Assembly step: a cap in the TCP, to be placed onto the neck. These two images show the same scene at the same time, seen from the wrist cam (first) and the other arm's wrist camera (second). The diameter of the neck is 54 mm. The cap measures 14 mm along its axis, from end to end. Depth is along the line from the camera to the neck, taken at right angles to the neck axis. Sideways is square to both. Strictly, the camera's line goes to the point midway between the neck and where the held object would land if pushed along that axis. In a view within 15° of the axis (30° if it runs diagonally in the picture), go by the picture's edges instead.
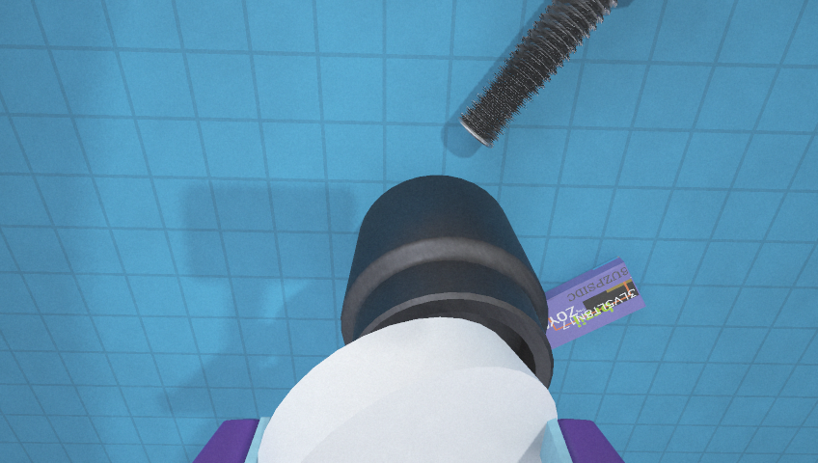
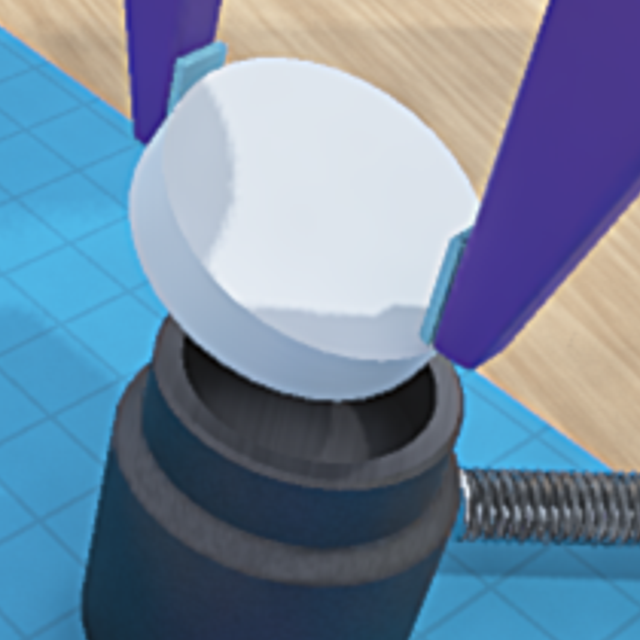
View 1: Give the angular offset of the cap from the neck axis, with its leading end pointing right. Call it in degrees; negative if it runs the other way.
-22
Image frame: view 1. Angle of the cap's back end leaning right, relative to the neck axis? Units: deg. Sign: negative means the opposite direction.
22
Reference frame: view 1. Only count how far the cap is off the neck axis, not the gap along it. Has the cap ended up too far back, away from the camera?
No
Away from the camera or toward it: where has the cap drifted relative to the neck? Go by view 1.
Toward it
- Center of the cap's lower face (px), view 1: [401, 429]
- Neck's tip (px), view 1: [450, 379]
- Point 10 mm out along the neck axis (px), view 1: [454, 412]
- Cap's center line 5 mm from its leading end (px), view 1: [410, 449]
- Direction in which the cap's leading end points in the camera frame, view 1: [-0.37, -0.42, 0.83]
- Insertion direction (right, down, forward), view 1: [0.00, -0.46, 0.89]
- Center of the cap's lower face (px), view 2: [288, 246]
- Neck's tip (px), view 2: [308, 369]
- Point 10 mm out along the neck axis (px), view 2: [320, 327]
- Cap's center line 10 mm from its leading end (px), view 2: [316, 215]
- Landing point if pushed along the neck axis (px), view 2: [269, 321]
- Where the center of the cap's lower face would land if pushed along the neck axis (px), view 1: [402, 369]
